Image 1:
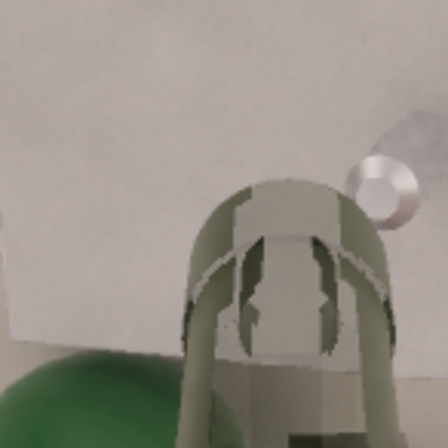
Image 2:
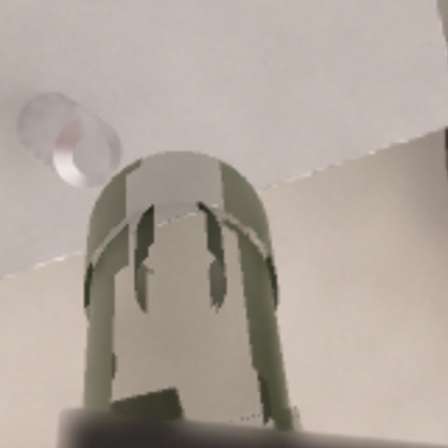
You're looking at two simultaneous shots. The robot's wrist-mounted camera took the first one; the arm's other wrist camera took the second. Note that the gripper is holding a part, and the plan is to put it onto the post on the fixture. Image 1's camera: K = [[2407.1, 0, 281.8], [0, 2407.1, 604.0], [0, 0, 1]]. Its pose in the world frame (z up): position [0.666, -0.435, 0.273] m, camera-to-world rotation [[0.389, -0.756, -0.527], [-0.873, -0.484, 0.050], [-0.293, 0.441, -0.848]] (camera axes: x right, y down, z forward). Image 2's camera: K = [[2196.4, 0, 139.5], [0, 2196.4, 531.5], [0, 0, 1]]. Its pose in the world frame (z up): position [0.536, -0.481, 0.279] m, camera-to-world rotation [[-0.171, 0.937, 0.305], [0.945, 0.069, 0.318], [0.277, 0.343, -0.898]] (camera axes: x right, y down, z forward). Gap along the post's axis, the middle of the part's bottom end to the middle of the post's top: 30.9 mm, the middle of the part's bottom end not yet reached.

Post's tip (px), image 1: (377, 198)
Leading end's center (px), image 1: (288, 274)
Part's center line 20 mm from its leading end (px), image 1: (288, 351)
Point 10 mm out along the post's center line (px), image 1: (351, 229)
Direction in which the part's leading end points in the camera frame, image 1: [0.00, -0.44, 0.90]
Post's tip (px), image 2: (91, 155)
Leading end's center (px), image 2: (178, 238)
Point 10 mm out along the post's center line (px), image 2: (115, 173)
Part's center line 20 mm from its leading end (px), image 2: (181, 309)
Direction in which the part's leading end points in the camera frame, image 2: [0.00, -0.44, 0.90]
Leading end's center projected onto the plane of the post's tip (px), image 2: (97, 176)
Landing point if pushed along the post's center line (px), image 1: (377, 175)
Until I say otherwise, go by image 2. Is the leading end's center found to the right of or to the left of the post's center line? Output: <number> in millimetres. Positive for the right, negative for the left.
1
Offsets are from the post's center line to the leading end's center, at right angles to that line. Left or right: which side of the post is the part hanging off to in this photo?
right
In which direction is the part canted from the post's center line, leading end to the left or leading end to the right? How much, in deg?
16° right
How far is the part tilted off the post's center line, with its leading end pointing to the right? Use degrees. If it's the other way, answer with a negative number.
16
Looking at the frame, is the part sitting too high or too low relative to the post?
Too low
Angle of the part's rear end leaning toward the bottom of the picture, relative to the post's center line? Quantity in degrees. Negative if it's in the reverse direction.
5
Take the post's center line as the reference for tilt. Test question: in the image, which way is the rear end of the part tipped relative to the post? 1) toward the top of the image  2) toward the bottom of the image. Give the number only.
2
